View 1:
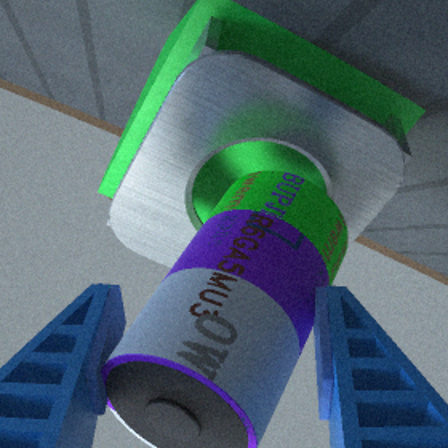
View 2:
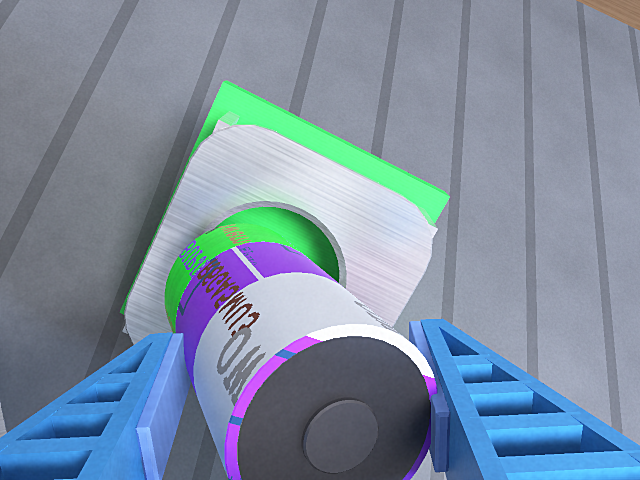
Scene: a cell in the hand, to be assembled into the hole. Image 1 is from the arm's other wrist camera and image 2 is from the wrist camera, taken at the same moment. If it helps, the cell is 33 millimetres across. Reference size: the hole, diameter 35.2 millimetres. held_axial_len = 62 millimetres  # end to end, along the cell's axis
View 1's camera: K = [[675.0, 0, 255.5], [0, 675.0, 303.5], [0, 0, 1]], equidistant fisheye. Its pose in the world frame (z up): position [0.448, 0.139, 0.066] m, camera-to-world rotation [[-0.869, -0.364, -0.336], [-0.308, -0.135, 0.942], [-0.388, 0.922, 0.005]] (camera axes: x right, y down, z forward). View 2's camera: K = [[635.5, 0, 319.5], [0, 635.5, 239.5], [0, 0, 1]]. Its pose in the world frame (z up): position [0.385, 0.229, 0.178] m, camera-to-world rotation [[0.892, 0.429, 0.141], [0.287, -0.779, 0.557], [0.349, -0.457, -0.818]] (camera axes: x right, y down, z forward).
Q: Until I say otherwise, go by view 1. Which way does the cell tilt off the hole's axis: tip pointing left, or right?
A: Right
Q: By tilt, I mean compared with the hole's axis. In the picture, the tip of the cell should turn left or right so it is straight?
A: left
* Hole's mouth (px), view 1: (259, 202)
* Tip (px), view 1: (284, 226)
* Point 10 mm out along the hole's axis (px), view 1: (258, 226)
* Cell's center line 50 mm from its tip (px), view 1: (198, 375)
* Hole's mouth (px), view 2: (267, 278)
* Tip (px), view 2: (237, 292)
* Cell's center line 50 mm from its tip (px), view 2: (312, 396)
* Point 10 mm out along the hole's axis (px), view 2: (264, 293)
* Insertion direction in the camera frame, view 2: [-0.01, -0.29, 0.96]
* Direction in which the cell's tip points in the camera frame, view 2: [-0.35, -0.25, 0.90]
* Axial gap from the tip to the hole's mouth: 10 mm
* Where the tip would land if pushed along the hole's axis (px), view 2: (242, 278)
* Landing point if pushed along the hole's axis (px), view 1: (283, 203)
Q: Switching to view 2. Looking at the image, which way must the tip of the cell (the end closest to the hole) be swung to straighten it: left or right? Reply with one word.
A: right
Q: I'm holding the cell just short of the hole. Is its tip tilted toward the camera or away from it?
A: Away from the camera.
